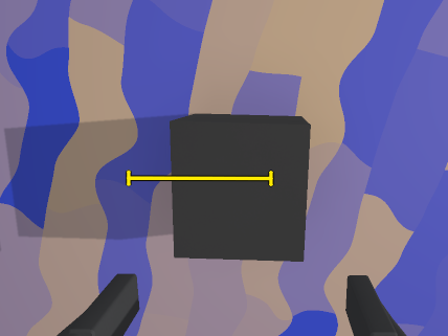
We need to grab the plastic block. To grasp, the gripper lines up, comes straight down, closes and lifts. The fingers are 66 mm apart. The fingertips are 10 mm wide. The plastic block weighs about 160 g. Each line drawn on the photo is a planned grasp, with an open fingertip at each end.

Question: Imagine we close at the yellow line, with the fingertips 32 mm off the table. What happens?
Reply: A finger hits the plastic block on the way in.
